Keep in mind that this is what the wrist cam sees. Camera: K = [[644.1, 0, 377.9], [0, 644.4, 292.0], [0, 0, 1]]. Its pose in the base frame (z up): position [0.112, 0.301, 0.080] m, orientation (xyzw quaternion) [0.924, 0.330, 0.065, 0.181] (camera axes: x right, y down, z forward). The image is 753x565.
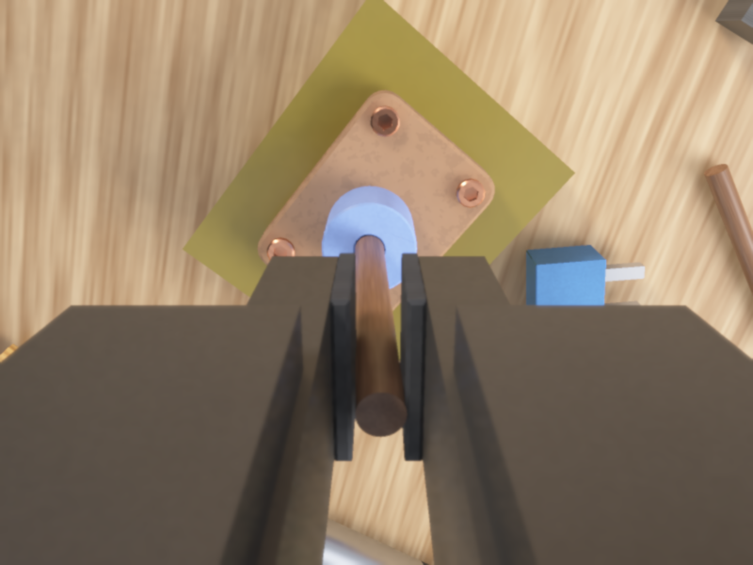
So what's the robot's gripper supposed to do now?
It's lined up and straight, so push it straight in.
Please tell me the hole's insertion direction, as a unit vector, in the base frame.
[0.00, 0.00, -1.00]
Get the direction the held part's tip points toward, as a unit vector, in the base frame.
[-0.02, -0.03, -1.00]
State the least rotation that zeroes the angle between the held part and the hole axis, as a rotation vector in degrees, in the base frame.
[2, -1, 0]
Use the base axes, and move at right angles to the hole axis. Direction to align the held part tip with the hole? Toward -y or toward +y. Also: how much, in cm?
-y, 0.01 cm
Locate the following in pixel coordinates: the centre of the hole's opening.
(369, 249)
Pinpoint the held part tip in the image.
(369, 249)
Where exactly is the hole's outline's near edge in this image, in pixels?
(369, 235)
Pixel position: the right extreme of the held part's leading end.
(383, 250)
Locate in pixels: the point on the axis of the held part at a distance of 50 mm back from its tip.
(377, 358)
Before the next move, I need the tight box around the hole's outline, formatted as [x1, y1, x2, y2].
[353, 235, 384, 264]
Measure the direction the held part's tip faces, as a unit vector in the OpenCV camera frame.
[-0.03, -0.36, 0.93]
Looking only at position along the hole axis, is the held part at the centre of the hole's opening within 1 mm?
Yes
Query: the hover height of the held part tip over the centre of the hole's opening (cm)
0.03 cm
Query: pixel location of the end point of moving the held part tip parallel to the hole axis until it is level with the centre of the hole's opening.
(369, 249)
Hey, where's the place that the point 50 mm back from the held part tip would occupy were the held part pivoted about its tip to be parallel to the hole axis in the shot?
(364, 364)
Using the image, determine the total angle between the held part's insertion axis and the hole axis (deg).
2°
